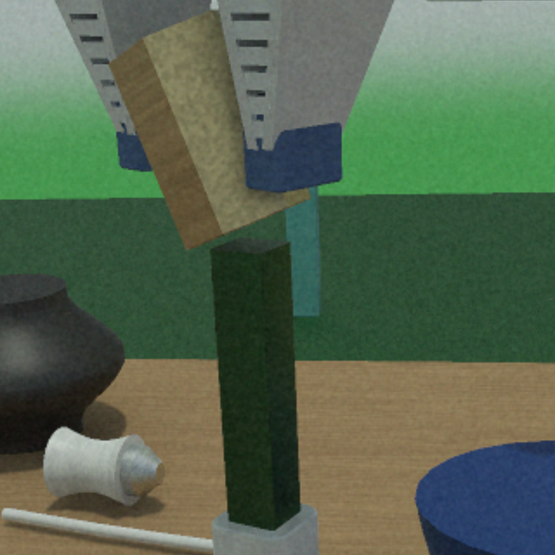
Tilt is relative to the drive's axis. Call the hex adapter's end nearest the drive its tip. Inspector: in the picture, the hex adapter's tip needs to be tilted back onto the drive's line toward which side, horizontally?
Left

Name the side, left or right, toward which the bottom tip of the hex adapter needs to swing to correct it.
left

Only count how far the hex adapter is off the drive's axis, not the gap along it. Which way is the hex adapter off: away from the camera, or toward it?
toward

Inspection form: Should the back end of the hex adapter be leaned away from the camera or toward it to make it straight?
The back end should be leaned 11° toward the camera.

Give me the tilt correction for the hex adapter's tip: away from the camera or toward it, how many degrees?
Away from the camera, 11°
